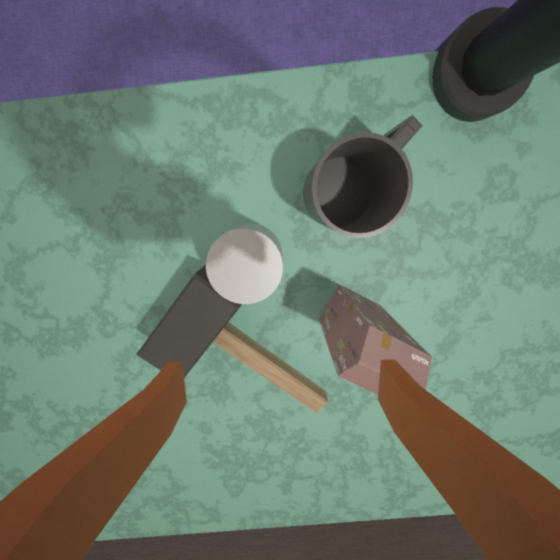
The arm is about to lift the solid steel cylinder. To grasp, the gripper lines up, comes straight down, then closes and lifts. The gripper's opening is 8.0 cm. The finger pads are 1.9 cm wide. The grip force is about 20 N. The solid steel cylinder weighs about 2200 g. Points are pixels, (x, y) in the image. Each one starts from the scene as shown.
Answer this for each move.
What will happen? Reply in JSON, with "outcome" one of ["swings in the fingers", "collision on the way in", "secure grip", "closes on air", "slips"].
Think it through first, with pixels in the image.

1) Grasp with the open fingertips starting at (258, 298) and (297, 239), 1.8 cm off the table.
Way in: clear.
The fingers overlap it by 5.8 cm from their tips.
They meet a corner or a slope.
That's too steep for friction to hold.
Answer: {"outcome": "slips"}

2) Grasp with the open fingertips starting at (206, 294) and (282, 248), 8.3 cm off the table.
Way in: clear.
Between the pads: nothing. They close 0.7 cm short of it.
Answer: {"outcome": "closes on air"}
